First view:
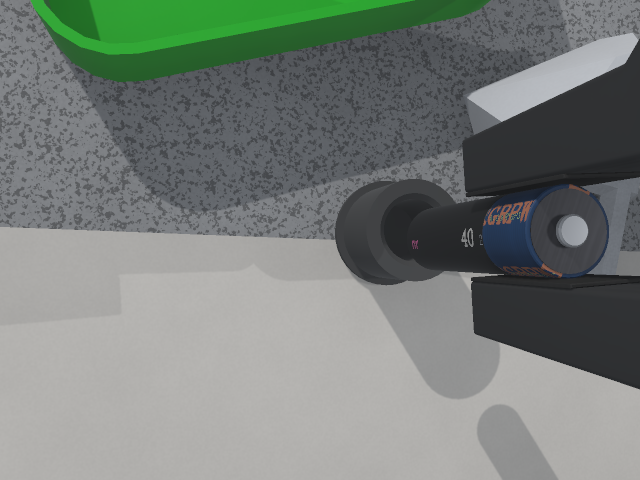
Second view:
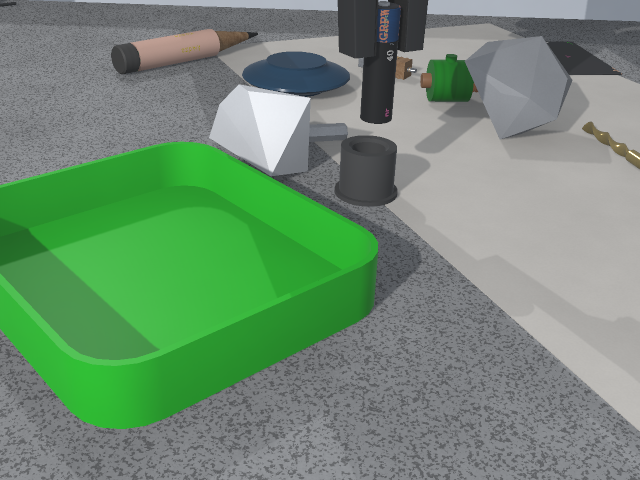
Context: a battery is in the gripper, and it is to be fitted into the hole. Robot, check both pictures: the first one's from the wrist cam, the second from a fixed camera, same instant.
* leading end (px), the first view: (435, 239)
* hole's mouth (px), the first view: (415, 229)
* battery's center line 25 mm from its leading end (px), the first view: (488, 235)
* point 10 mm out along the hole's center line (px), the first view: (431, 228)
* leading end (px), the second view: (375, 118)
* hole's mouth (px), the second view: (369, 145)
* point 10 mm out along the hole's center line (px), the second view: (370, 124)
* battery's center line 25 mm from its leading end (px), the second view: (379, 64)
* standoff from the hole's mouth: 0.0126 m
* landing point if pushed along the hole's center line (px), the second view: (374, 144)
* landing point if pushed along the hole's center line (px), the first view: (415, 240)
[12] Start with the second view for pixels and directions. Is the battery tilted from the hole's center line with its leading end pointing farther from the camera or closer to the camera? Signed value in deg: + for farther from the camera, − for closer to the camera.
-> 0
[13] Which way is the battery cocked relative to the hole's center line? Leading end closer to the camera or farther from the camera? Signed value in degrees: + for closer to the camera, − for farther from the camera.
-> 0
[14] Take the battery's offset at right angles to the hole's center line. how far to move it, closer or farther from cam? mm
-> closer, 1.3 mm
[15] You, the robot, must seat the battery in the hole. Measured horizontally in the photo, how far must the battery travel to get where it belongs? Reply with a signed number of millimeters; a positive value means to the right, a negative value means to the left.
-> -2.2 mm
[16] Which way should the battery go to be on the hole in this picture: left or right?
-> left
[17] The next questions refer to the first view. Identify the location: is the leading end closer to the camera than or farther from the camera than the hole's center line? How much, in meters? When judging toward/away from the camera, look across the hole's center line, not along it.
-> 0.0003 m closer
